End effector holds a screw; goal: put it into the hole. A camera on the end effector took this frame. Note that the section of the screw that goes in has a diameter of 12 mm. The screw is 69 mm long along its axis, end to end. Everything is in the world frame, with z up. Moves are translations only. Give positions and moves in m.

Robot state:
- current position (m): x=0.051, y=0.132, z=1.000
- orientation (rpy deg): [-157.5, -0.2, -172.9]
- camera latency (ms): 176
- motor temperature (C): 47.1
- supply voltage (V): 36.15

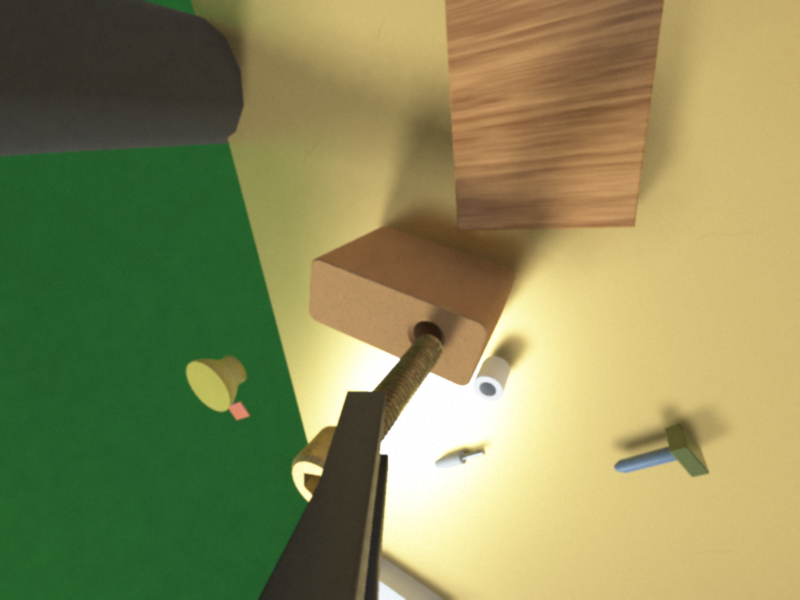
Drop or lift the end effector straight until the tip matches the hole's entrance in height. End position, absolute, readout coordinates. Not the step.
x=0.051, y=0.132, z=0.997

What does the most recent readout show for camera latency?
176 ms

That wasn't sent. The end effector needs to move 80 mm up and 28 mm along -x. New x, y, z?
x=0.023, y=0.132, z=1.080
